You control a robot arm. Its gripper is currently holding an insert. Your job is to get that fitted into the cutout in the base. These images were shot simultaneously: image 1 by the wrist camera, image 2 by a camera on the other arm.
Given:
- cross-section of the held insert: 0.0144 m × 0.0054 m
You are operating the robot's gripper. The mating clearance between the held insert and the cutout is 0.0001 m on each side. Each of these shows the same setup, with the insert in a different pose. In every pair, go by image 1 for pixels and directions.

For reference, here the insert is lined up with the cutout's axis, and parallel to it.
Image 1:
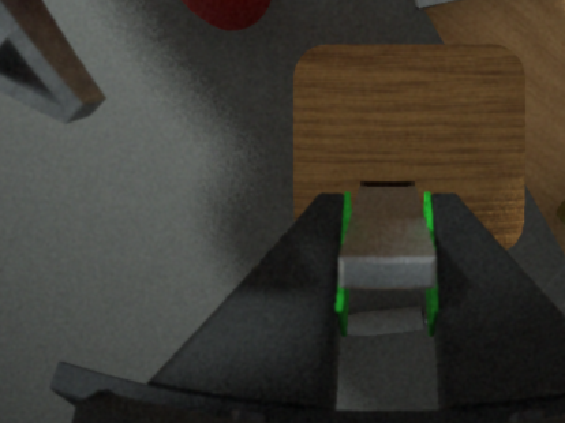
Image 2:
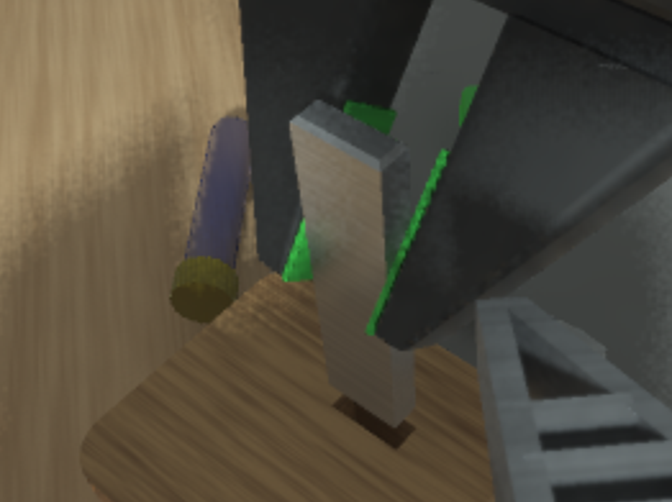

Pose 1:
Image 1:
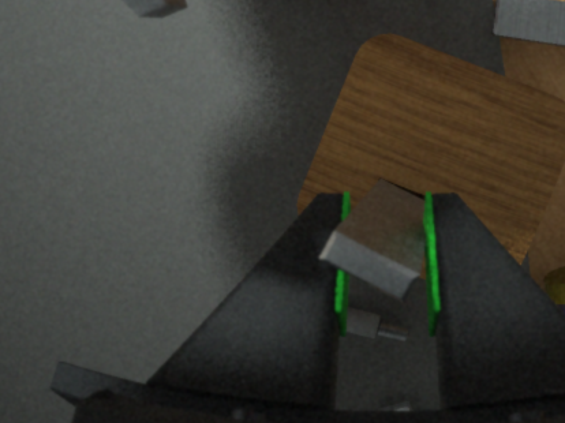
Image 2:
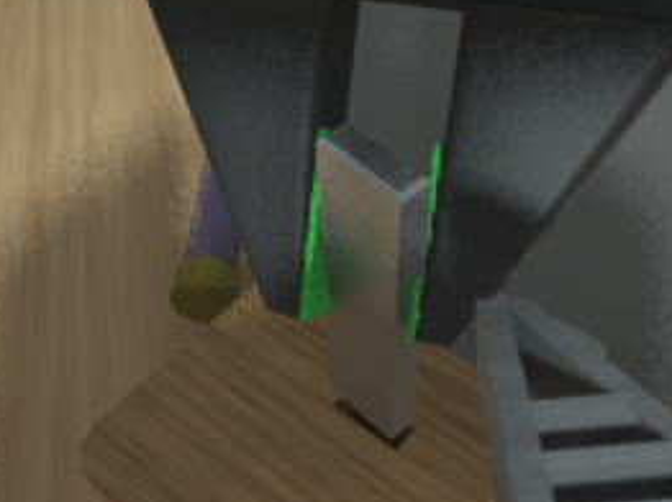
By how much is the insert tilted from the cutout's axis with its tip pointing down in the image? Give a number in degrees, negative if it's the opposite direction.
1
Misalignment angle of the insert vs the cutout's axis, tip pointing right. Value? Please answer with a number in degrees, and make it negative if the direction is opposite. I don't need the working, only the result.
3
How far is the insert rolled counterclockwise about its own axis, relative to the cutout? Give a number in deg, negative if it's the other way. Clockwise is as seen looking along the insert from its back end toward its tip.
-5
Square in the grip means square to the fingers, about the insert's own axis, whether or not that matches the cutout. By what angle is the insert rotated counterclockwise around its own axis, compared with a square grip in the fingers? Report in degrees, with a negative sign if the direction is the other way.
-27

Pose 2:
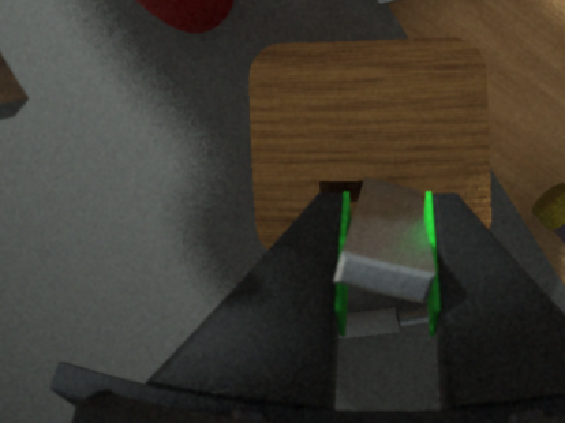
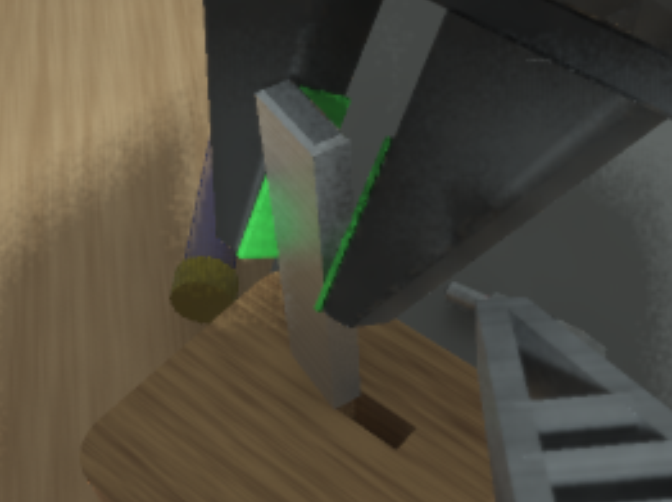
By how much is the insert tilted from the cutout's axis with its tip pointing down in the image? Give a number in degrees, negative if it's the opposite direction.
-2
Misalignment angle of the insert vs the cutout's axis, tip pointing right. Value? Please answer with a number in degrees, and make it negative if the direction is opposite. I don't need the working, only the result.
1
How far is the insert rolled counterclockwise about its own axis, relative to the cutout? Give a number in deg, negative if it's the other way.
-17
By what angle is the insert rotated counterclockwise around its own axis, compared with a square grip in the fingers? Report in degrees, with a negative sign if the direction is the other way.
-15
